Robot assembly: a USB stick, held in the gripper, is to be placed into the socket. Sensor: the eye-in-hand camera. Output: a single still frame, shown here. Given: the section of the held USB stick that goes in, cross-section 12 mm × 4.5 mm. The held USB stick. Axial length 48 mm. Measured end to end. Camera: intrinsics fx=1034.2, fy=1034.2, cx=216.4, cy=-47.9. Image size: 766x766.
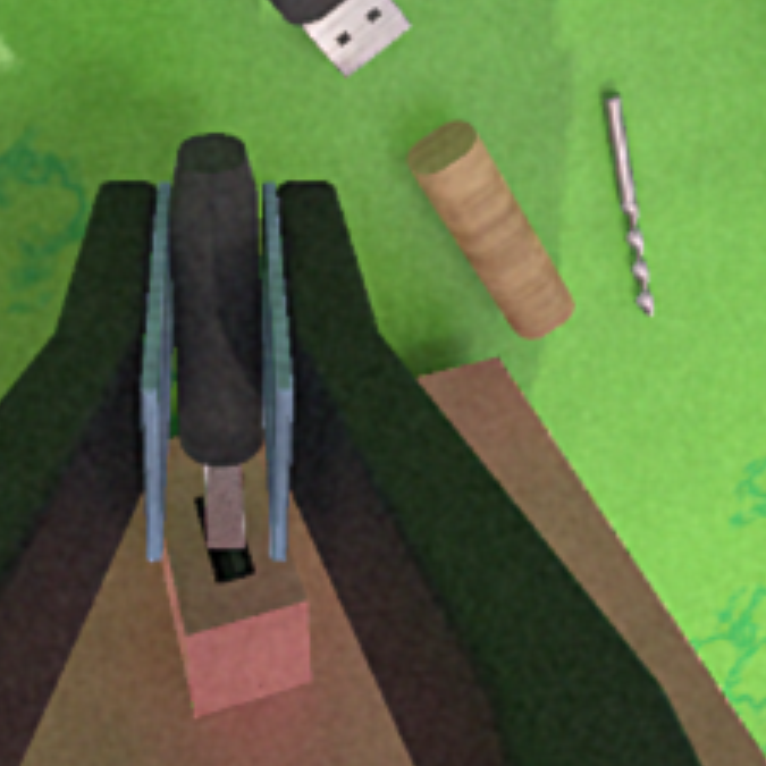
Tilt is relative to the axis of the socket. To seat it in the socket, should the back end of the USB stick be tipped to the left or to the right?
left
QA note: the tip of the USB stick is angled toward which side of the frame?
Left
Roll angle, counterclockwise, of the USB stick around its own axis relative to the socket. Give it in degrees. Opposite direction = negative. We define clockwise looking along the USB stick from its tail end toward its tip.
-14
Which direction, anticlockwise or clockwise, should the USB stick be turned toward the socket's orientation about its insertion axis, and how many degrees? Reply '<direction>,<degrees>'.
anticlockwise,14
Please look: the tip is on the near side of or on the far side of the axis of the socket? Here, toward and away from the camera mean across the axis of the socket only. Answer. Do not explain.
near side
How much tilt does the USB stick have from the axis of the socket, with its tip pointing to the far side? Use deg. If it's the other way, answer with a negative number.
-10
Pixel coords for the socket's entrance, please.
[223, 534]
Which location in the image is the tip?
[225, 511]
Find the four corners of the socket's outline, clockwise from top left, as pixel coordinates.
[193, 497], [230, 487], [256, 574], [216, 585]
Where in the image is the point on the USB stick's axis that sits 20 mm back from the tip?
[220, 370]
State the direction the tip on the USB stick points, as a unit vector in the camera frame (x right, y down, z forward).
[0.03, 0.97, 0.24]
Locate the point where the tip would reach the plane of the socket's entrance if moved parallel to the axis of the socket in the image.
[228, 541]
